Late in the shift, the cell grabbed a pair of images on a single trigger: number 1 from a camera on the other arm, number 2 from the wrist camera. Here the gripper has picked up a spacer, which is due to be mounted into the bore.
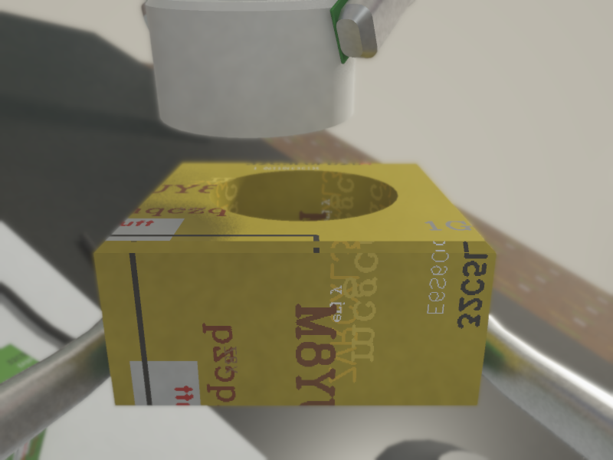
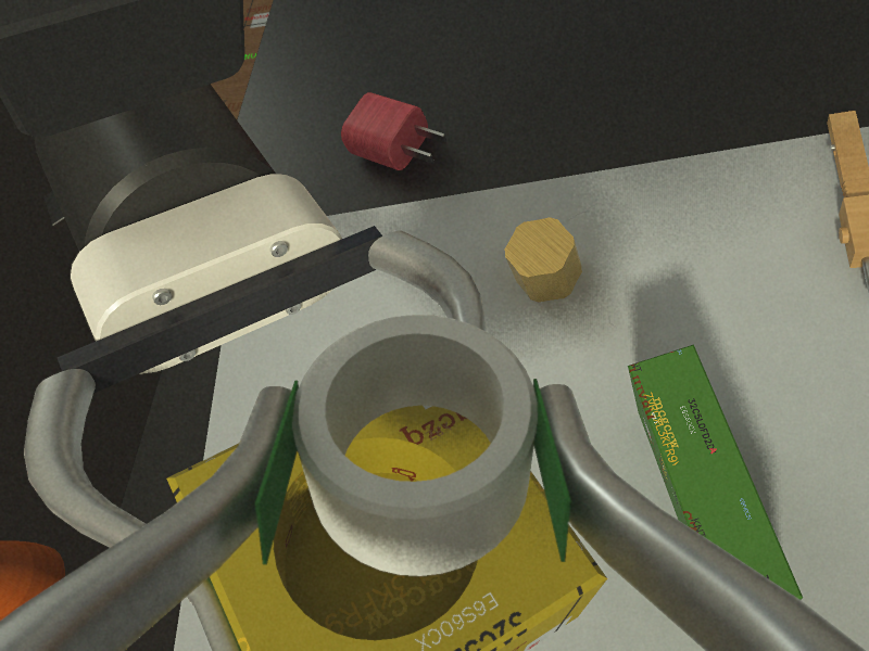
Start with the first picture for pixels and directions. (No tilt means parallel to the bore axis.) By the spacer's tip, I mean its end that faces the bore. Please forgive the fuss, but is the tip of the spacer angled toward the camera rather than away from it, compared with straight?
No

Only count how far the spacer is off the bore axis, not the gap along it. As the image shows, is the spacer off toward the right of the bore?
No
